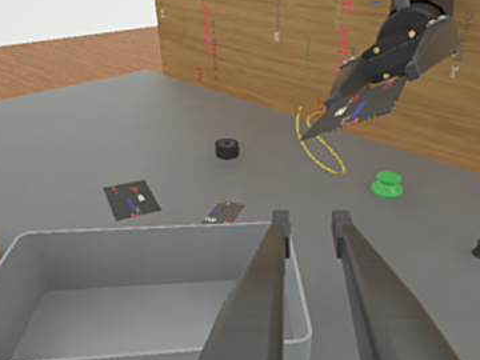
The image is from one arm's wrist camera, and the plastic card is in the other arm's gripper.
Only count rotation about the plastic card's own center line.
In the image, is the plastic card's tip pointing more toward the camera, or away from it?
Toward
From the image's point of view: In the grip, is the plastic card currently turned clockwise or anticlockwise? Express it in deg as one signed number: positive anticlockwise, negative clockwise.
-3
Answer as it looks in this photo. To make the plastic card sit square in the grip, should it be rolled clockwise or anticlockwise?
Anticlockwise
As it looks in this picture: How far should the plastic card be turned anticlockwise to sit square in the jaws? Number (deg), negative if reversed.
3
